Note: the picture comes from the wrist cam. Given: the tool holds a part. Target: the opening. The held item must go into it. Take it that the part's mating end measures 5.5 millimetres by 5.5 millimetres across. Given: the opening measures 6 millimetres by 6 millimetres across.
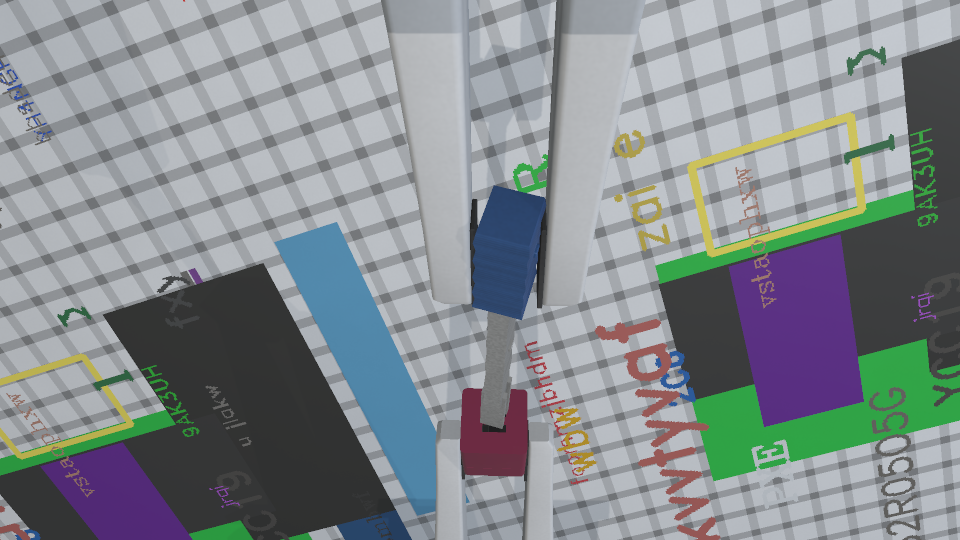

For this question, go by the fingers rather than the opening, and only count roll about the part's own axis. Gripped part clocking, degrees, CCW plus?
-15°
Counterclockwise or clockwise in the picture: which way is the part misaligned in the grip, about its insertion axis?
clockwise
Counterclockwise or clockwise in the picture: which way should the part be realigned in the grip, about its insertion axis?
counterclockwise
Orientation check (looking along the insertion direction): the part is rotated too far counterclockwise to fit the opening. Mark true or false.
False
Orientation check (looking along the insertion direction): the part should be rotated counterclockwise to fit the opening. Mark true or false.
True
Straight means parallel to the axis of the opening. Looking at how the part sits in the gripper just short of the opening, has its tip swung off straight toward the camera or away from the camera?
Its tip has swung 6° toward the camera.
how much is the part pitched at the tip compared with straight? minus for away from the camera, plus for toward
+6°
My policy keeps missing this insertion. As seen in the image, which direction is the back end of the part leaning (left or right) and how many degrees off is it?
Right, 2 degrees
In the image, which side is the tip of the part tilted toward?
Left
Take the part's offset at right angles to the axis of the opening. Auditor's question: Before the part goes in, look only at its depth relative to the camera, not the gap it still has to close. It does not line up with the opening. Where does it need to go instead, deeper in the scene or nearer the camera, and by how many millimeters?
Deeper in the scene, 2 mm
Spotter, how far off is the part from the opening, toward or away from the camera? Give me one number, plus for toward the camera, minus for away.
+2 mm
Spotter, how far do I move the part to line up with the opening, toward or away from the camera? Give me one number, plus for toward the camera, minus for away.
-2 mm
